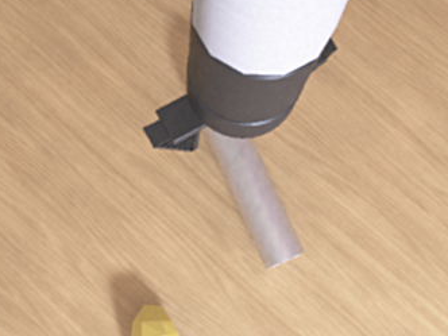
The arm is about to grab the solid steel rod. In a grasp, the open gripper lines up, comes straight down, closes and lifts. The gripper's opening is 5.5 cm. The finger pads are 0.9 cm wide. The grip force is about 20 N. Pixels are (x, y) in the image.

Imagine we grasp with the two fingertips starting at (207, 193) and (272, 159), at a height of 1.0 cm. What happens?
It's held firmly, and lifts cleanly.
